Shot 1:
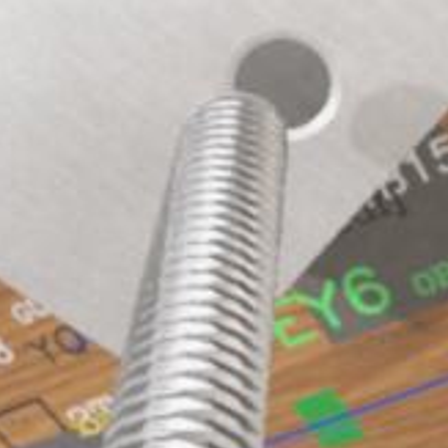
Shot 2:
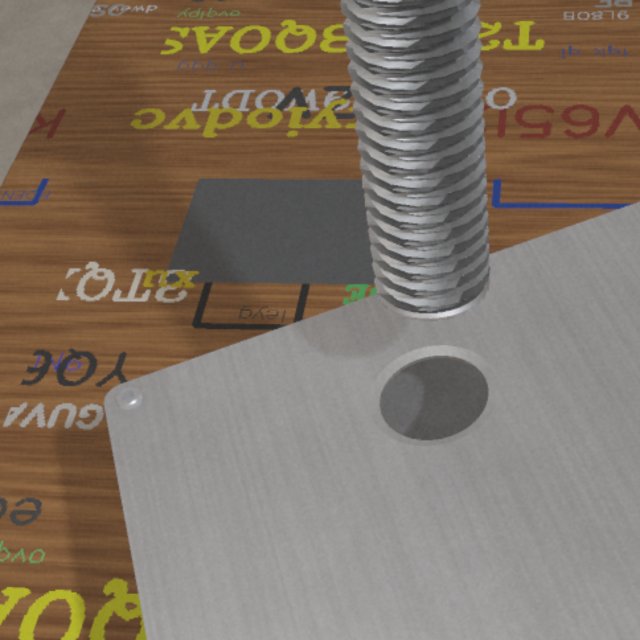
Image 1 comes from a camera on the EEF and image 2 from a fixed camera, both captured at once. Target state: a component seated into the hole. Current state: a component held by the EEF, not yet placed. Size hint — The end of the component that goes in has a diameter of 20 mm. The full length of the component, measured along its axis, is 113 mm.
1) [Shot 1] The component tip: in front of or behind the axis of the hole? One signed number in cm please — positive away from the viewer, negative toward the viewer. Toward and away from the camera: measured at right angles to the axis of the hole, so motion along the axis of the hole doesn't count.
-0.01
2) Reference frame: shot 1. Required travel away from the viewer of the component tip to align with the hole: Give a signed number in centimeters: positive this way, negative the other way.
0.01
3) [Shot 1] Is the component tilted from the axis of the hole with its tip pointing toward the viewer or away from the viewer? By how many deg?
9° toward
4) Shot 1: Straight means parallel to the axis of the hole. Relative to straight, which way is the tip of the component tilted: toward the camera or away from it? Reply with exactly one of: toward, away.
toward
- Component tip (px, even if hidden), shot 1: (235, 136)
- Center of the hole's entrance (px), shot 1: (282, 86)
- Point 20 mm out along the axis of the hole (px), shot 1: (278, 118)
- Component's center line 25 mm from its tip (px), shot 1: (221, 215)
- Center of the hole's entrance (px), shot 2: (433, 394)
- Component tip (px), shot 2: (433, 287)
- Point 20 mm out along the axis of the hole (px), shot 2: (415, 322)
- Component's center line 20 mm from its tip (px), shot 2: (425, 187)
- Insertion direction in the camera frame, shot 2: [0.19, 0.65, 0.74]
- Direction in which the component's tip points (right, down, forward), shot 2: [0.09, 0.74, 0.67]
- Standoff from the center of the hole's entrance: 3.34 cm
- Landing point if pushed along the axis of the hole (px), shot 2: (461, 412)
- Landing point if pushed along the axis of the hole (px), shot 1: (248, 80)
